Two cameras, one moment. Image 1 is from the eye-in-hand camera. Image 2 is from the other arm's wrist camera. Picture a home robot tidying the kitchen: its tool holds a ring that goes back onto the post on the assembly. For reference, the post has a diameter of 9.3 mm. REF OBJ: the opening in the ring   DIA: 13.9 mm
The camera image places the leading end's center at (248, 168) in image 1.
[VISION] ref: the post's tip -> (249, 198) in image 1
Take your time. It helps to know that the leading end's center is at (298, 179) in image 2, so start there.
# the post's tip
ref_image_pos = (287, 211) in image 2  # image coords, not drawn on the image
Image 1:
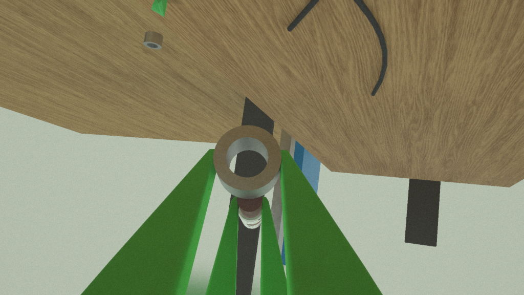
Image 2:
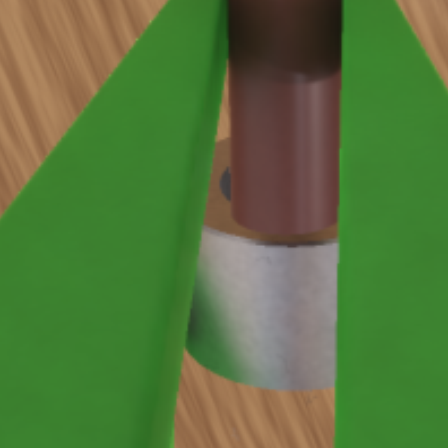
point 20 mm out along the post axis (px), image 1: (248, 191)
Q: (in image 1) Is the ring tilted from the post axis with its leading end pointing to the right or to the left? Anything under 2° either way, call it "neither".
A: neither
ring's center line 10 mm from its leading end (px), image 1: (247, 160)
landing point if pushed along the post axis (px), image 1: (248, 169)
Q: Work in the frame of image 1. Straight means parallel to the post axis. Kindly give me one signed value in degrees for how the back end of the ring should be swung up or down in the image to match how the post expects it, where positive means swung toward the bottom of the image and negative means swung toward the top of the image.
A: +5°
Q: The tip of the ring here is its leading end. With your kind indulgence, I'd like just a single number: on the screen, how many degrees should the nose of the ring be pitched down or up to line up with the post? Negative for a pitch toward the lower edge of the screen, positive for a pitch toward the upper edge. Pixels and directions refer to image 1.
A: +5°
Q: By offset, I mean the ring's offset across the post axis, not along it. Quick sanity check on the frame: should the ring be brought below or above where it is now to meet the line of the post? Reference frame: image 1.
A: Below
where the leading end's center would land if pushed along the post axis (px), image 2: (298, 161)
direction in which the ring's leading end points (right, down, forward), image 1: [0.00, 0.31, 0.95]
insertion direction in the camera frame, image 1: [-0.01, 0.23, 0.97]
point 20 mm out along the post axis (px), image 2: (289, 430)
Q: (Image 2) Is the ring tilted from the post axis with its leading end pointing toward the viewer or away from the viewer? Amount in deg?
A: 5° toward
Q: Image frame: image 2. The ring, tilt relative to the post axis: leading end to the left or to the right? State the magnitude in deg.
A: 1° left
